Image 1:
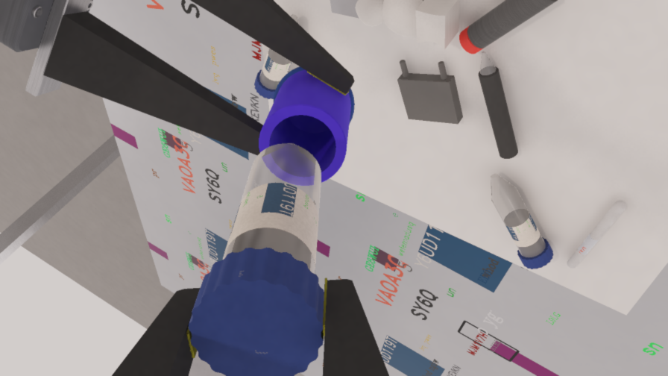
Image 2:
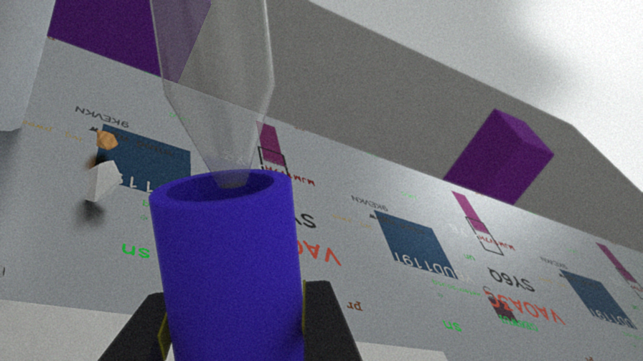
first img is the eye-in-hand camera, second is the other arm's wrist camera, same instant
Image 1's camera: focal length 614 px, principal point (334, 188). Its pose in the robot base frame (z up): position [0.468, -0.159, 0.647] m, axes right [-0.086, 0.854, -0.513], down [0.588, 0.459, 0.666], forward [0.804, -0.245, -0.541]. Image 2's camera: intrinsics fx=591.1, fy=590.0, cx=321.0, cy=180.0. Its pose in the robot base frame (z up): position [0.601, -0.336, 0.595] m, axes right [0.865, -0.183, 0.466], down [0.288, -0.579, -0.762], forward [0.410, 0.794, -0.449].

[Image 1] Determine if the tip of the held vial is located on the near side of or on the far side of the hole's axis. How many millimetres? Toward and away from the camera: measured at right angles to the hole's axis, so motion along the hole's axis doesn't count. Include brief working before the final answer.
Image 1: tip at (290, 150), hole at (302, 146)
Image 2: tip at (232, 185), hole at (221, 185)
Let g be the gap along the axis, d the offset away from image 1's camera, and s the offset to the right in image 1
s ≈ -3.6 mm
In image 1 it looks 2.5 mm out along the axis: 0.4 g + 0.92 d + 0.02 s = 2.5
In image 2 it looks -0.1 mm out along the axis: 0.97 g + 0.24 s = -0.1
Solving: g = 0.8 mm, d = 2.5 mm
Answer: 2.5 mm to the far side

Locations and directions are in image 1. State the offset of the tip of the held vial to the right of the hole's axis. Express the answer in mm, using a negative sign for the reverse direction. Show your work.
Tip at (290, 150), hole at (302, 146)
Gap along the axis ≈ 0.7 mm
Pushed straight in, it lands at (291, 149)
Its miss has a component of 10.0 px left
Scale that way ≈ 2.82 px/mm
Offset = 10.0 / 2.82 = 3.5 mm
Answer: -3.5
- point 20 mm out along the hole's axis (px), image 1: (296, 170)
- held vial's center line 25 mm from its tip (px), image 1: (285, 182)
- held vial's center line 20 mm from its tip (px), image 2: (220, 92)
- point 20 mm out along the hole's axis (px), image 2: (209, 96)
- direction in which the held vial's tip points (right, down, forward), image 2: [0.09, 0.97, 0.21]
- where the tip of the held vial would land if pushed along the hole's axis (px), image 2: (233, 188)

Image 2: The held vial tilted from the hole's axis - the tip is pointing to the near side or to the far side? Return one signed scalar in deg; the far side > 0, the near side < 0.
-3

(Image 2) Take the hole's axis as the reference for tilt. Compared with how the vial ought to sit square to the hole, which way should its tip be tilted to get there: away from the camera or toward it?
Away from the camera
